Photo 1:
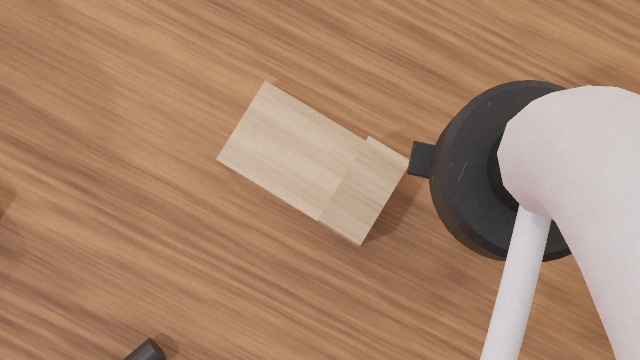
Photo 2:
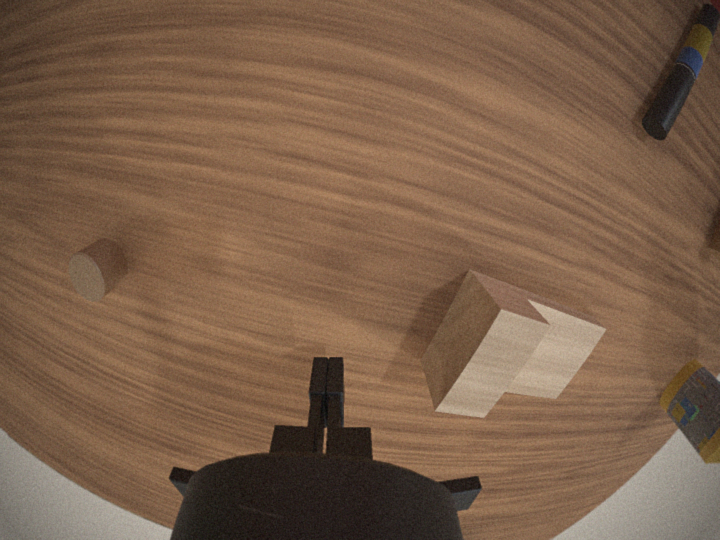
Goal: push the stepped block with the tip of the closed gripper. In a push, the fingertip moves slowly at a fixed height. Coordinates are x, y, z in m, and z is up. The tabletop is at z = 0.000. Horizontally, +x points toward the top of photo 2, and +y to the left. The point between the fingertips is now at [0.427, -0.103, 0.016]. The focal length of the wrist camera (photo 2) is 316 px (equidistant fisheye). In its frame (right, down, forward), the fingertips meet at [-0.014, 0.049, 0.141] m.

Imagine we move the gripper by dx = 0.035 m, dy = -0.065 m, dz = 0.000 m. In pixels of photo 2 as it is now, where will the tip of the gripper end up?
[479, 306]

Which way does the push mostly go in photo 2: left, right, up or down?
right

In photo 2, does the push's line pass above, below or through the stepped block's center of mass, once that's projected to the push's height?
Above it

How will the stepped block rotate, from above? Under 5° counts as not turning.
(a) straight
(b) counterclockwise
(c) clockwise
c

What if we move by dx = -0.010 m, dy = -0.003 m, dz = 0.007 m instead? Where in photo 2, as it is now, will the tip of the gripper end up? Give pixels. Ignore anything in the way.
[337, 399]

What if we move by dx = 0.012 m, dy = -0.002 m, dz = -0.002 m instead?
[333, 352]
